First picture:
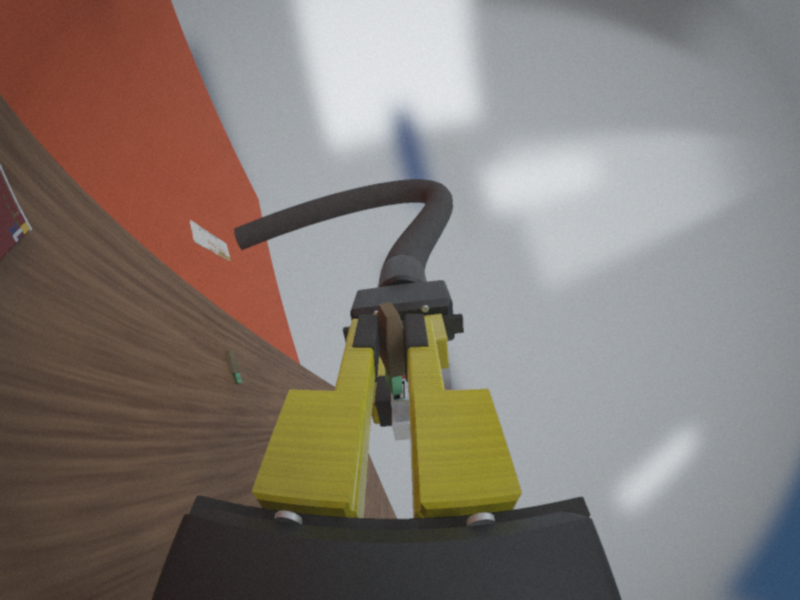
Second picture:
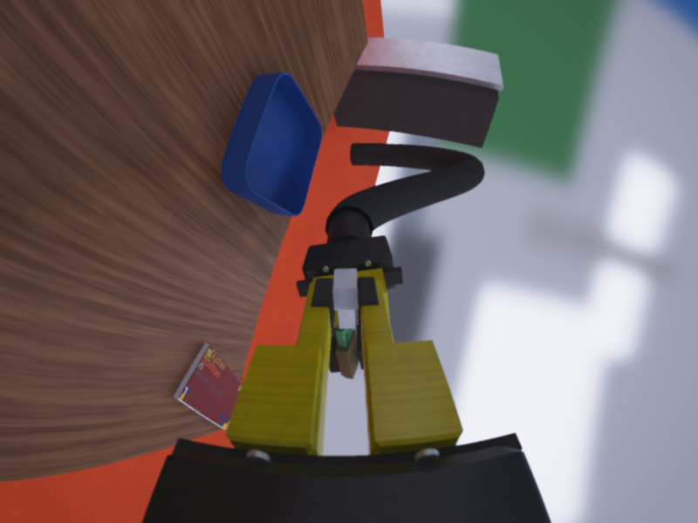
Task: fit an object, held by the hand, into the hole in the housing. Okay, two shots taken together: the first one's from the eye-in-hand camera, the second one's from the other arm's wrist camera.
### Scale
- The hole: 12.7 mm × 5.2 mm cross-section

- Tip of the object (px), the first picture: (393, 386)
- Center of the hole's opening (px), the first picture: (399, 389)
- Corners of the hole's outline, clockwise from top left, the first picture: (394, 381), (405, 380), (405, 398), (393, 399)
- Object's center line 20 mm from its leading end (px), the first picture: (391, 350)
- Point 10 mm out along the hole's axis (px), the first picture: (396, 372)
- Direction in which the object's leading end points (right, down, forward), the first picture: [0.03, 0.88, 0.47]
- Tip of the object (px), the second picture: (342, 323)
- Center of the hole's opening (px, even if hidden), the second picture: (347, 319)
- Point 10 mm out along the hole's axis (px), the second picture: (348, 334)
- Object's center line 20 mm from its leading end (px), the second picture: (347, 350)
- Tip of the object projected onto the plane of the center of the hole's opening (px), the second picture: (342, 320)
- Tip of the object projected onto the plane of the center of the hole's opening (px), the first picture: (394, 388)

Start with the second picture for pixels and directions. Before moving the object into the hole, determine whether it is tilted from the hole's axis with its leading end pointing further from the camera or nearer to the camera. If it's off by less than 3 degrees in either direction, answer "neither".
neither

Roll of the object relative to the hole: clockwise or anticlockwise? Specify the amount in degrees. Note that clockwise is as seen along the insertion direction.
Anticlockwise, 17 degrees

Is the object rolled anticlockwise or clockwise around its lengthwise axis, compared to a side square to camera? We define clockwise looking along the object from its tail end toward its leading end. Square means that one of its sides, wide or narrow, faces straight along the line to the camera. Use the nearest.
Anticlockwise

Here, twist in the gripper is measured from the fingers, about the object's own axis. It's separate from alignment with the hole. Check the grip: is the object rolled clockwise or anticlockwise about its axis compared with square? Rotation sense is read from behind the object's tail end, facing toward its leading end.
Anticlockwise

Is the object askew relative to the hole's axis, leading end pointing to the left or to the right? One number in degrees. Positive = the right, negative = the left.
-5

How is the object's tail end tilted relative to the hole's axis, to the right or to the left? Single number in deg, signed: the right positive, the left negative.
5

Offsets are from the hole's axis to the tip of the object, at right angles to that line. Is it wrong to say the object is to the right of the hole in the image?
Yes
